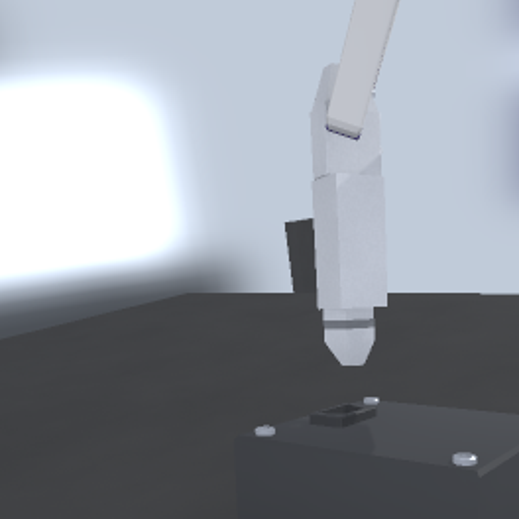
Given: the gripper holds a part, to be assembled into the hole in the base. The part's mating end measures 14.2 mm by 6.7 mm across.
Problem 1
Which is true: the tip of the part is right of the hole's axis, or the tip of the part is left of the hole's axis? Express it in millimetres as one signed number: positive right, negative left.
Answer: +3.2
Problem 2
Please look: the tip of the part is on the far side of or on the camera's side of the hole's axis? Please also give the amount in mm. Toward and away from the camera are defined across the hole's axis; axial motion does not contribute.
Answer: Hard to tell from this view: somewhere between 2.0 mm to the camera's side and 10.0 mm to the far side. A closer look or another angle would help.
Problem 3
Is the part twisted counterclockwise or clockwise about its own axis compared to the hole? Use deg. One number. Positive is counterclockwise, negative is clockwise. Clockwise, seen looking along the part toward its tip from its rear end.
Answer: -24
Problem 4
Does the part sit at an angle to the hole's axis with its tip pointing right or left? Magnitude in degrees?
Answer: right, 2°
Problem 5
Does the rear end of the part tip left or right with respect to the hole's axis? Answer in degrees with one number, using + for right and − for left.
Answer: -2
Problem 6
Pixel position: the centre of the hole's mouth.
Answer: (343, 409)
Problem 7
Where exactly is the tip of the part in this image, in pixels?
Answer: (354, 365)
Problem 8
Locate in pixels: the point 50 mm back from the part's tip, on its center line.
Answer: (347, 167)
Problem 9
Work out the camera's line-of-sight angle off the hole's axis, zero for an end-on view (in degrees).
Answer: 79°
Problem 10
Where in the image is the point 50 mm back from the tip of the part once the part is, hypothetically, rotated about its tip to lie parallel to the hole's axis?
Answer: (353, 166)
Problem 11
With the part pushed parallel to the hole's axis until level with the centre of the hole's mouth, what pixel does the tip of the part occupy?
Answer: (355, 407)
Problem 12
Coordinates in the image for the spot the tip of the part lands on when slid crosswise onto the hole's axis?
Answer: (343, 366)
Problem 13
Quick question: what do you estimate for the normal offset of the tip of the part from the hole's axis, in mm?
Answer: 4.2 mm
